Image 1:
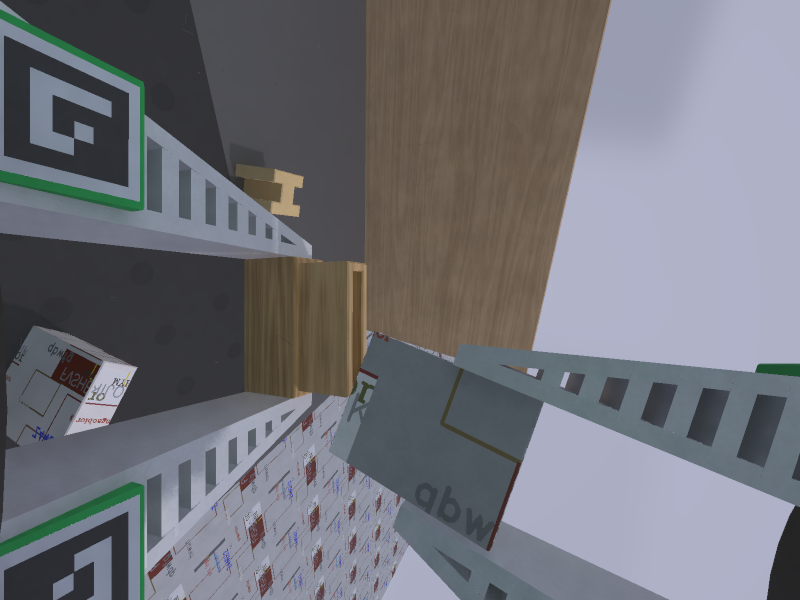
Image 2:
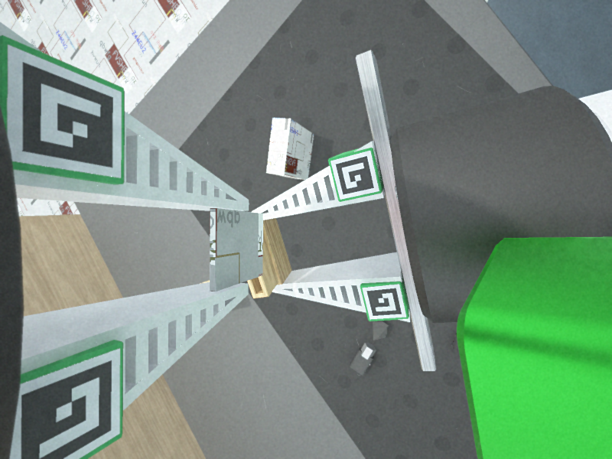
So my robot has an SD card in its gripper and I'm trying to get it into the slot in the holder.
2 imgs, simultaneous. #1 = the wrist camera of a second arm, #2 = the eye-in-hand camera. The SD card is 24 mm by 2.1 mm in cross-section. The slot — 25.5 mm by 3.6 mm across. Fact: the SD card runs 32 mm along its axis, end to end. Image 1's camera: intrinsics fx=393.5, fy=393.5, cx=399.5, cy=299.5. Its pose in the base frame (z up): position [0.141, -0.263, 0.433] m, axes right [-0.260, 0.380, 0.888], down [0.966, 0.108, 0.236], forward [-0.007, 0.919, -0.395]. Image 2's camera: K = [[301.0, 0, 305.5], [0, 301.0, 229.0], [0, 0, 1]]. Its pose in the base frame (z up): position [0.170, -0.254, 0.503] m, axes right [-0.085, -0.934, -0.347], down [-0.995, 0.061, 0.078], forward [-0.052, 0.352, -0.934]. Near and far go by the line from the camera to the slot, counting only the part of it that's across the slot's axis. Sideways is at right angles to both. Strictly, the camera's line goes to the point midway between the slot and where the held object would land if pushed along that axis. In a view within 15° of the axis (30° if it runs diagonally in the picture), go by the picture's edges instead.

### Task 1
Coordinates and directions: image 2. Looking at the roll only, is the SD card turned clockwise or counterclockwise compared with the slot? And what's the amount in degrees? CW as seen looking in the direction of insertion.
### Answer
clockwise, 12°

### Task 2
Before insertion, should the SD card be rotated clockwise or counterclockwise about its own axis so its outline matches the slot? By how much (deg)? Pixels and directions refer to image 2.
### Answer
counterclockwise, 12°

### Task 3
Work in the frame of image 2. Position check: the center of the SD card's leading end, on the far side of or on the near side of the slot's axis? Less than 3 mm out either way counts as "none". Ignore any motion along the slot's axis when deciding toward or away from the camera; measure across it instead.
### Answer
near side

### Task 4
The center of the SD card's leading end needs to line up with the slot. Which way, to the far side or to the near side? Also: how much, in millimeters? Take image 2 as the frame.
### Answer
far side, 15 mm

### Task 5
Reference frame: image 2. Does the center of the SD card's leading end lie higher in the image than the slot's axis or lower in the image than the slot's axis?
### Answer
higher

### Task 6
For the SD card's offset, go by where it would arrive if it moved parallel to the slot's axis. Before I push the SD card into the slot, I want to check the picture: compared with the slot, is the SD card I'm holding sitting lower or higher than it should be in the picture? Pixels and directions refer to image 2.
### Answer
higher
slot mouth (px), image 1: (358,328)
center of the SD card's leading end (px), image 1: (354,390)
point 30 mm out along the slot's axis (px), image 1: (491,333)
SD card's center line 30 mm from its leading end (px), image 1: (505,468)
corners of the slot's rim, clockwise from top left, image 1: (353,270), (362,271), (362,383), (353,386)
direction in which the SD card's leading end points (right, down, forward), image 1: [-0.84, -0.30, 0.46]
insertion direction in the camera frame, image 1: [-0.89, 0.00, 0.46]
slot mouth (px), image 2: (250,267)
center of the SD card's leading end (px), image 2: (260,244)
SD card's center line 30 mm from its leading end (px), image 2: (216,249)
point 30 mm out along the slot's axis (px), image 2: (214,304)
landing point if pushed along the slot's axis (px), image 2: (266,238)
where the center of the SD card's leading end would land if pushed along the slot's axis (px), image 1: (326,387)
